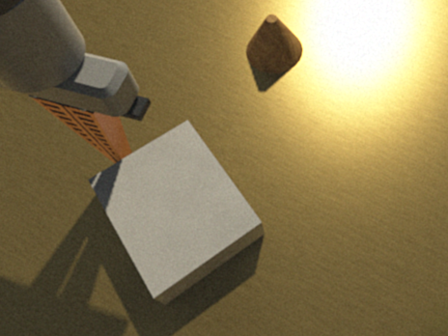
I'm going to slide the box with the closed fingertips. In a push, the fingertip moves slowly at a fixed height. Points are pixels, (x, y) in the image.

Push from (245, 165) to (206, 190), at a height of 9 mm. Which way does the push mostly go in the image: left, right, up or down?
left

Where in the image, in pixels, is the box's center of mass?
(177, 206)

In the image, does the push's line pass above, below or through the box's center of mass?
Through it

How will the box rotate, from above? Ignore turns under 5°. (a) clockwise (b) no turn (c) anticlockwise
b
